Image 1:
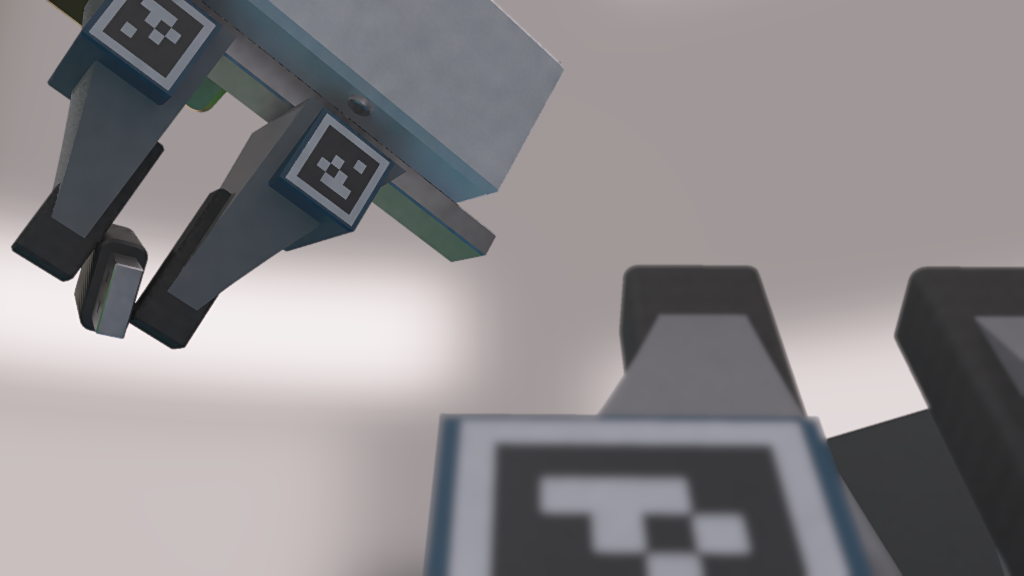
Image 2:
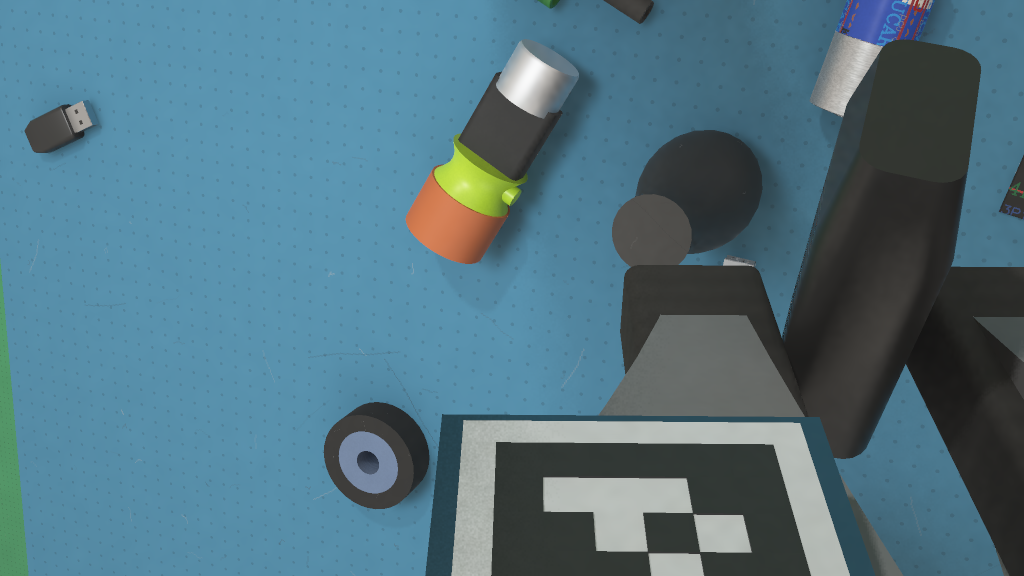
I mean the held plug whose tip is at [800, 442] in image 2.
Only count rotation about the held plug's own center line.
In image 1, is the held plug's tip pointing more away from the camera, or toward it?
Toward
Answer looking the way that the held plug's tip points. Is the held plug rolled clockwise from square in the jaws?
Yes
